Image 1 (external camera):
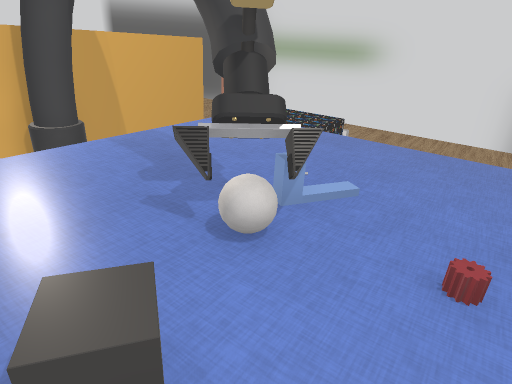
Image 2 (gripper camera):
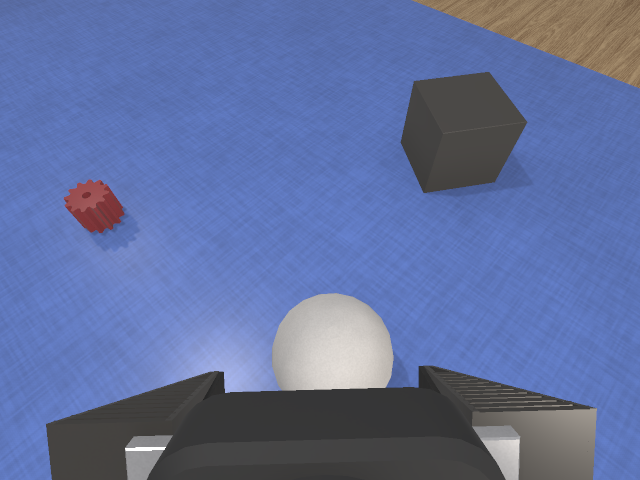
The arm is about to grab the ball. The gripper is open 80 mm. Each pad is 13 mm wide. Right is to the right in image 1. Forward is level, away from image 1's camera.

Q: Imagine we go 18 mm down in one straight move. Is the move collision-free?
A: No.
